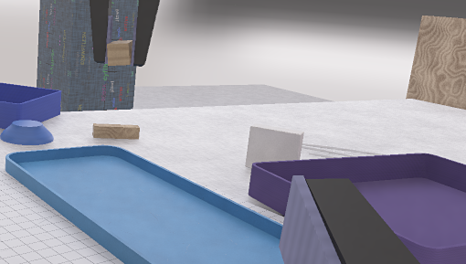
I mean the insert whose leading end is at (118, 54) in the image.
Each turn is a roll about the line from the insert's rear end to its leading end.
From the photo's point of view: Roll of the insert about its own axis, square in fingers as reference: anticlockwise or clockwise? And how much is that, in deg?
anticlockwise, 7°

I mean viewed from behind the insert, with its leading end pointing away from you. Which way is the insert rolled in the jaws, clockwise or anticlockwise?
clockwise

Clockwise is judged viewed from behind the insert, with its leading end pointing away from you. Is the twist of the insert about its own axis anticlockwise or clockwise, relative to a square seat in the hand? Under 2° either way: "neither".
clockwise
